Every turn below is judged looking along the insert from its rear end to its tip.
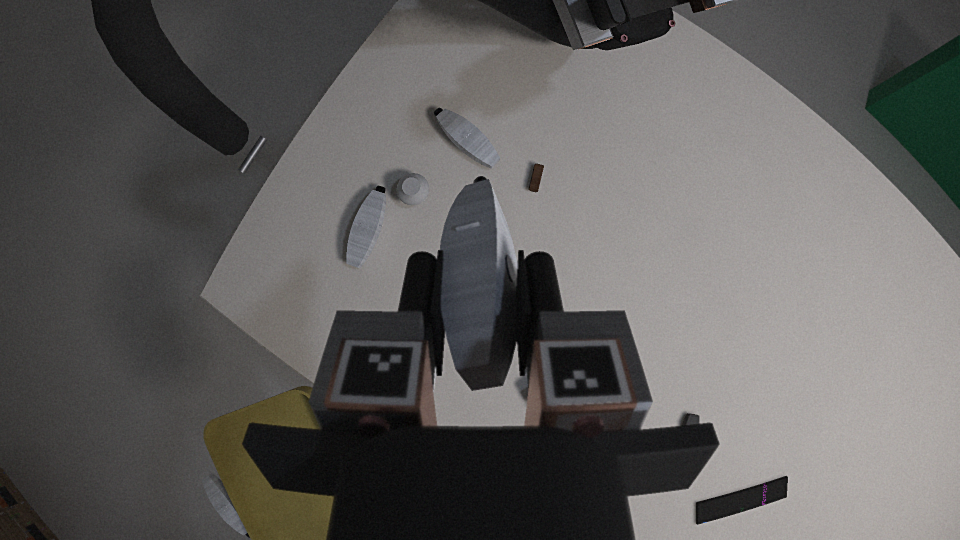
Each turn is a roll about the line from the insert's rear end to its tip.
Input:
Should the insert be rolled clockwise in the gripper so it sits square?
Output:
Yes
